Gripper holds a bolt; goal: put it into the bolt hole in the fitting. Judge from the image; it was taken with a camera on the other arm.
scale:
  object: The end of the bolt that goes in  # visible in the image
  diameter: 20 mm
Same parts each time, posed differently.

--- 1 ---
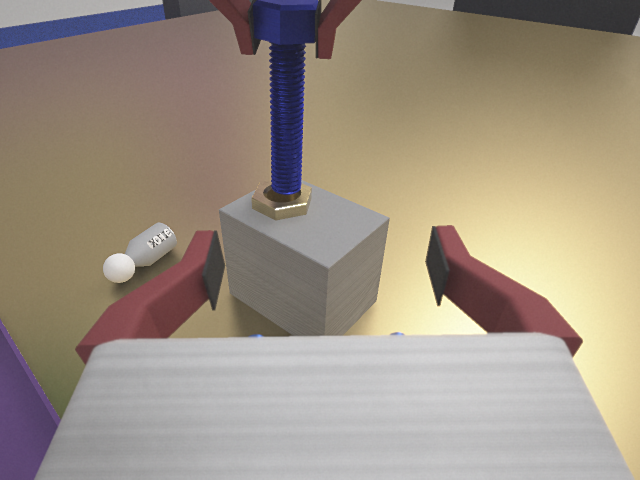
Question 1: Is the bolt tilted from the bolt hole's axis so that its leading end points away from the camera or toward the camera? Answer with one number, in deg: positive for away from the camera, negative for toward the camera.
0
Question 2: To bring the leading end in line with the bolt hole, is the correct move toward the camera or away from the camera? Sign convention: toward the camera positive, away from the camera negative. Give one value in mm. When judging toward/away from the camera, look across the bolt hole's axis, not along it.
5.2
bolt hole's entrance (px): (282, 192)
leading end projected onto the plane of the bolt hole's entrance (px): (286, 188)

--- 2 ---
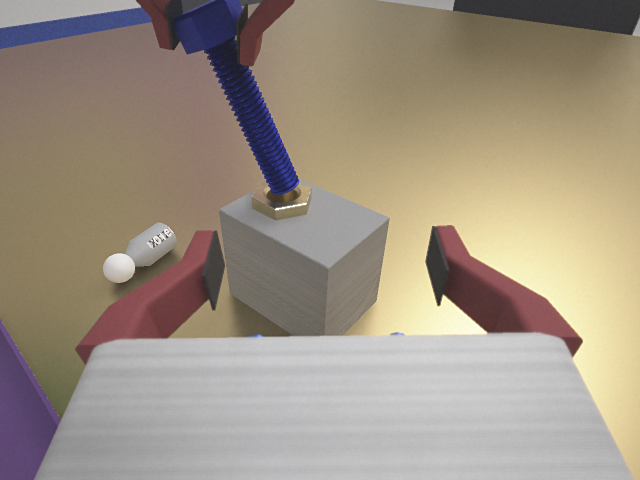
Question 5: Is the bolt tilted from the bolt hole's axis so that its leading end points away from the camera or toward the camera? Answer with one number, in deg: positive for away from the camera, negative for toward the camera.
-4
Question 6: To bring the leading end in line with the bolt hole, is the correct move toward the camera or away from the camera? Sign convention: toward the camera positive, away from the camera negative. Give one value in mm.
-1.3
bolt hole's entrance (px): (282, 192)
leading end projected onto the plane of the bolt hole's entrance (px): (285, 193)

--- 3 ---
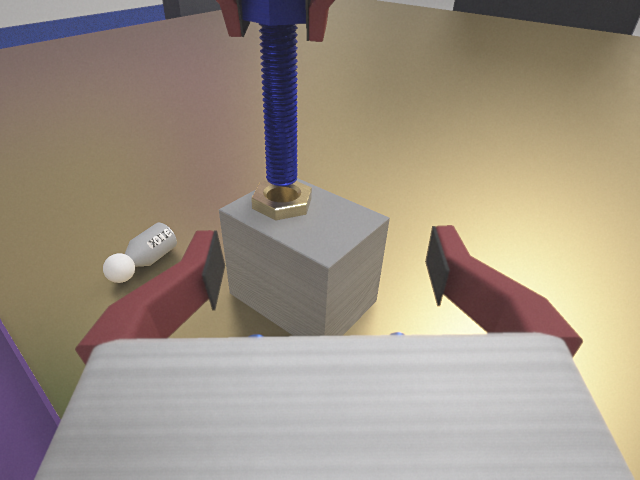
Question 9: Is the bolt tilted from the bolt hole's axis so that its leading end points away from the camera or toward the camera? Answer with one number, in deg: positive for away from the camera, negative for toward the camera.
0
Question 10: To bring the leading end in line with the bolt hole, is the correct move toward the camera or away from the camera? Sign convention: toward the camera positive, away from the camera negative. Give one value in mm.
0.0
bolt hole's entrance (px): (282, 192)
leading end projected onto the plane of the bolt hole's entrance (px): (282, 192)

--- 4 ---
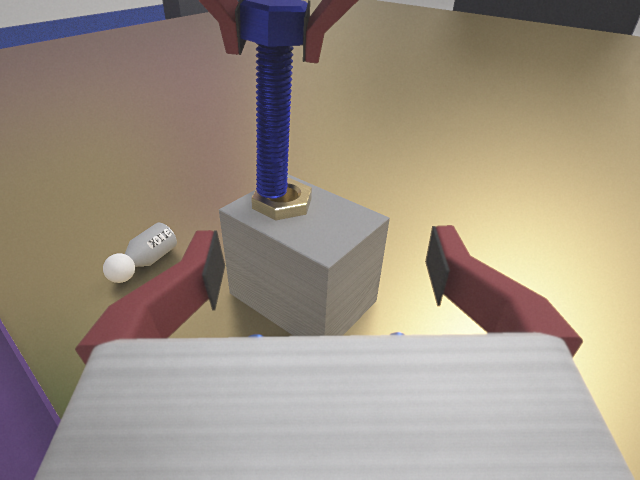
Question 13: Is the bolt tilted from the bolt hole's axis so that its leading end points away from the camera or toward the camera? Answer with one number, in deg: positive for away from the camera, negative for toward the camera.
0
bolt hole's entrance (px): (282, 192)
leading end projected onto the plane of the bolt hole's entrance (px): (271, 192)
